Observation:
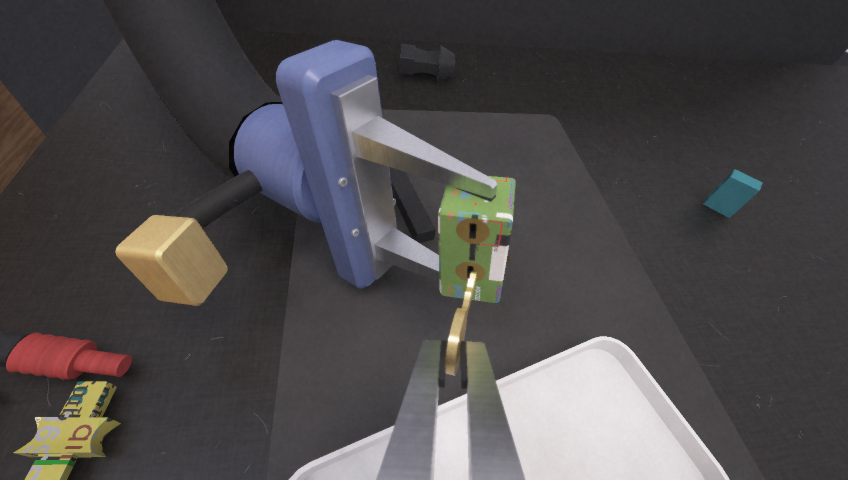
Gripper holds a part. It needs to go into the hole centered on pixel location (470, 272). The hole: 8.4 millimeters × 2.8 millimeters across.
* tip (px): (474, 274)
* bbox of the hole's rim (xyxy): [466, 265, 473, 278]
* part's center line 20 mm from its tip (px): (464, 309)
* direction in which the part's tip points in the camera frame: [0.26, -0.61, 0.75]
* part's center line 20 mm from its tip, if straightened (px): (467, 314)
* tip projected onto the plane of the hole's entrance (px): (477, 255)
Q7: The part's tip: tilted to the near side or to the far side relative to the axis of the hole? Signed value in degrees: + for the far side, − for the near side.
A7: +7
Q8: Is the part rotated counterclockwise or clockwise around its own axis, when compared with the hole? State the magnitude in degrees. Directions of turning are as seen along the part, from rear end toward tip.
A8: 0°
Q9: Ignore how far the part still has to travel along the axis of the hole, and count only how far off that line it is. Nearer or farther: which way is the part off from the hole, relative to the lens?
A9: Nearer
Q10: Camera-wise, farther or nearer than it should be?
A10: Nearer
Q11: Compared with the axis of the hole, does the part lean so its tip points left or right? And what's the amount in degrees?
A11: 4° right
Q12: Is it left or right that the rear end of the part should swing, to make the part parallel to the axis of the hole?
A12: right
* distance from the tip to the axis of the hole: 12.0 mm
